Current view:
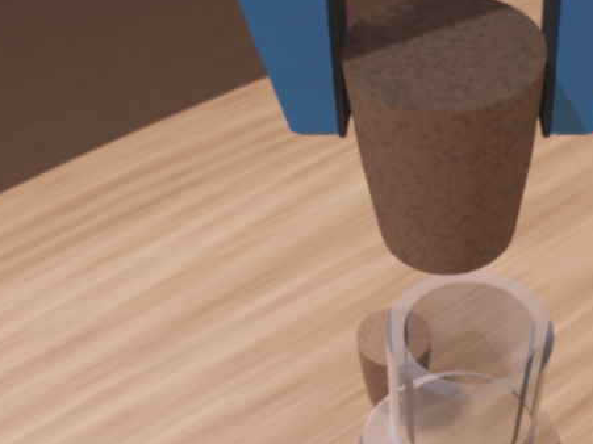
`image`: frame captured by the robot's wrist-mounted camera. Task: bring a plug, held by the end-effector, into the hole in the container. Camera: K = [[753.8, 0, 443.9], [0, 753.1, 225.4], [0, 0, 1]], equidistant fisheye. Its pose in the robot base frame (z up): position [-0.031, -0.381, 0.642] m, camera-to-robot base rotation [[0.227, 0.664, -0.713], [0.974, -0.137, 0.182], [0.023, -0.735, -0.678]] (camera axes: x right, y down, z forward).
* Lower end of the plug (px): [447, 220]
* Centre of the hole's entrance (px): [470, 330]
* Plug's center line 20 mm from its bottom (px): [444, 77]
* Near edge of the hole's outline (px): [468, 384]
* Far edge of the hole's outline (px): [472, 281]
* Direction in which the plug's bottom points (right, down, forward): [0.02, 0.65, 0.76]
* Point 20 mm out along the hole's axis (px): [478, 218]
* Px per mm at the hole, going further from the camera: 5.8
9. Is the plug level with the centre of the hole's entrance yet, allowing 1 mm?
No
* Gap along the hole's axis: 21.8 mm
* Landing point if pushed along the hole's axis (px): [443, 344]
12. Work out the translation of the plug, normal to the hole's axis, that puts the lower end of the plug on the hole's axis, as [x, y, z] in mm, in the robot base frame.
[-1.6, 4.0, 0.0]
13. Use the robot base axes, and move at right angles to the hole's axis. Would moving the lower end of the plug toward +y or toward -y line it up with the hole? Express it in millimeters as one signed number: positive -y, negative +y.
-4.0
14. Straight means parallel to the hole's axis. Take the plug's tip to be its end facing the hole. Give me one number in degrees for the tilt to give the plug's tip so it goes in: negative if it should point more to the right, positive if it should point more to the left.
+1.9°
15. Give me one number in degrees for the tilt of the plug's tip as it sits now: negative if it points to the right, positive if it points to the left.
-1.9°
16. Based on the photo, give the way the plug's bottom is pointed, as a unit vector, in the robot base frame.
[-0.11, 0.06, -0.99]
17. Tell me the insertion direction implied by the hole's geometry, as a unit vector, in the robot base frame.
[0.00, 0.00, -1.00]
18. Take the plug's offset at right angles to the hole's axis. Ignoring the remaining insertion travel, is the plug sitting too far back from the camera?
No.
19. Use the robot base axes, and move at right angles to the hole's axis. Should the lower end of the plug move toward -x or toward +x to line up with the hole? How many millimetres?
-x, 1.6 mm
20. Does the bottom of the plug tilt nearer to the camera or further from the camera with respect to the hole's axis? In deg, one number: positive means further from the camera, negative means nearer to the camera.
6.9
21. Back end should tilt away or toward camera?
away
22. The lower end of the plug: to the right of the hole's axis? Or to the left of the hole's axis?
Left
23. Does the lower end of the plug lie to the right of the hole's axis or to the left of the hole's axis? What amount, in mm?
Left, 3.4 mm
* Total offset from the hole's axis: 4.3 mm
